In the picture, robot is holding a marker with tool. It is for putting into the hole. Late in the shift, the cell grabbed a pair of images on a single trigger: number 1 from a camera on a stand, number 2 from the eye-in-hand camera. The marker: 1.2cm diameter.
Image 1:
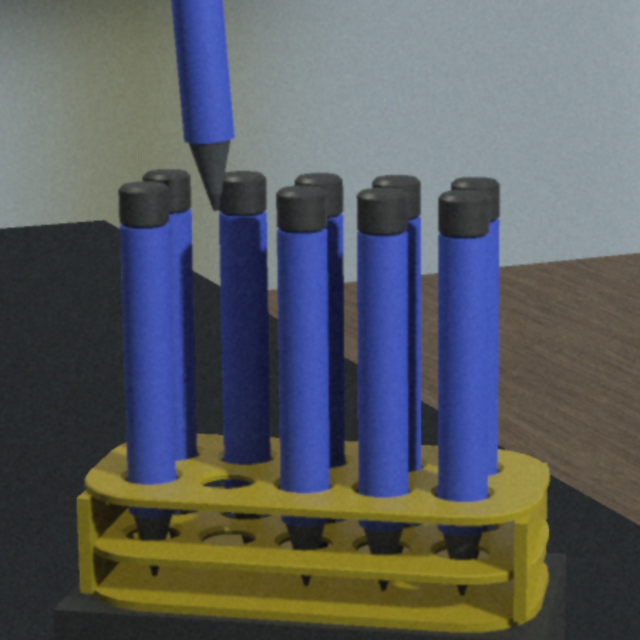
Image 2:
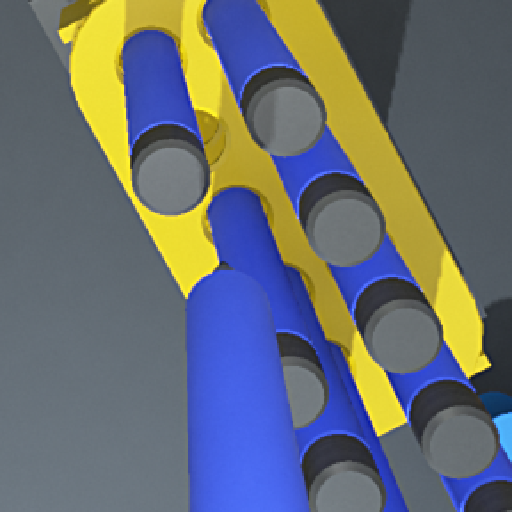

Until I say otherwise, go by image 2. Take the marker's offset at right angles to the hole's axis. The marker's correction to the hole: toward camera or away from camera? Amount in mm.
Away from camera, 1.5 mm.
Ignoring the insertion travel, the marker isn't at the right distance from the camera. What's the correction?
Move it farther from the camera.
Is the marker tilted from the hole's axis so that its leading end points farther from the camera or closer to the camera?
farther
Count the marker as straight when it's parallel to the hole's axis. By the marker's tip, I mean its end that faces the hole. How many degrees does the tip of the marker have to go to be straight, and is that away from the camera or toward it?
3°, toward the camera
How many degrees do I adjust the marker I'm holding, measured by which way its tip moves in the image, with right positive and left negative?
-3°
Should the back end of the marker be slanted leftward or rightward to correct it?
It should be slanted rightward.
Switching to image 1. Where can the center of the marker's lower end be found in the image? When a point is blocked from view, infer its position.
(215, 210)
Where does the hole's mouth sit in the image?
(227, 479)
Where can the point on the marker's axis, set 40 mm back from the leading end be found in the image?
(200, 44)
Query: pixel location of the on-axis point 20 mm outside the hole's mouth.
(226, 400)
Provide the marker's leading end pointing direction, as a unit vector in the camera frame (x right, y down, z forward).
[0.07, 0.97, 0.23]
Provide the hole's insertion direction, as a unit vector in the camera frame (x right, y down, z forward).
[0.00, 0.98, 0.21]
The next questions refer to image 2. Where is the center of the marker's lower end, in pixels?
(223, 265)
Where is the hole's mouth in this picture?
(194, 141)
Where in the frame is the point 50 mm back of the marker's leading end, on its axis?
(240, 428)
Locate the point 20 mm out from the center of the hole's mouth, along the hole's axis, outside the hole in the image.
(202, 172)
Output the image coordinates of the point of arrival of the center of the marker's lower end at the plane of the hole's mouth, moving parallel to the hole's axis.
(191, 135)
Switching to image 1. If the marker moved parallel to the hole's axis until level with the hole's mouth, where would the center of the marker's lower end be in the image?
(221, 478)
